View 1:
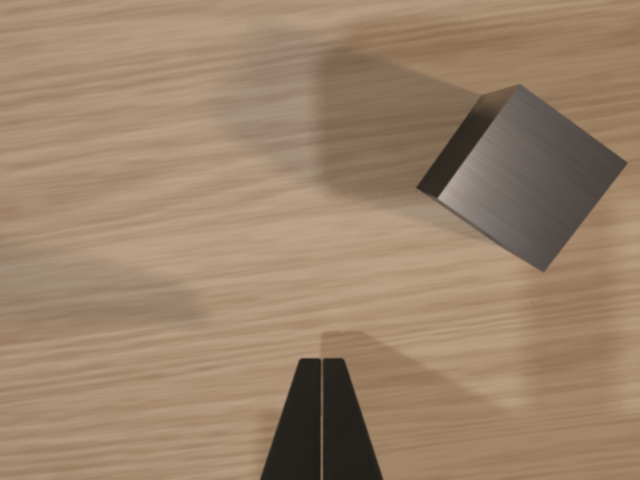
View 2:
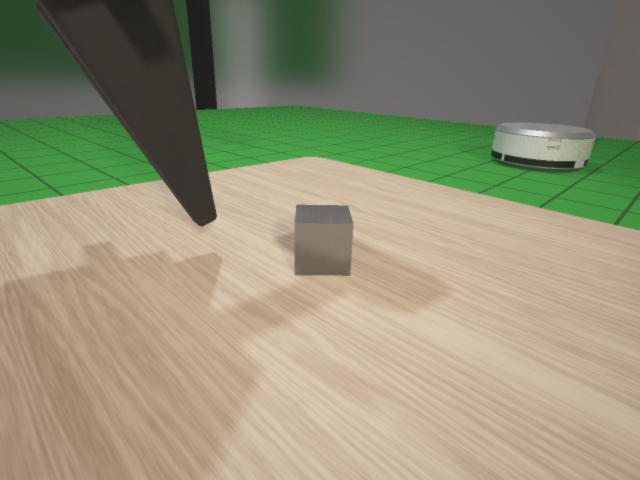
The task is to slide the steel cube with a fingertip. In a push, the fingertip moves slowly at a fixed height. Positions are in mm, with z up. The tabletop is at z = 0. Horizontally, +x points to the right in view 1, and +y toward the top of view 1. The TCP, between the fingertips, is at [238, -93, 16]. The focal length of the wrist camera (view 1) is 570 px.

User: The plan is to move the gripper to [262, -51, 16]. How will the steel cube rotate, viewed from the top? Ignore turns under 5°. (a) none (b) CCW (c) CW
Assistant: c

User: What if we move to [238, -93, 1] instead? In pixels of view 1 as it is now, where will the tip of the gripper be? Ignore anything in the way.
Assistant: [321, 347]
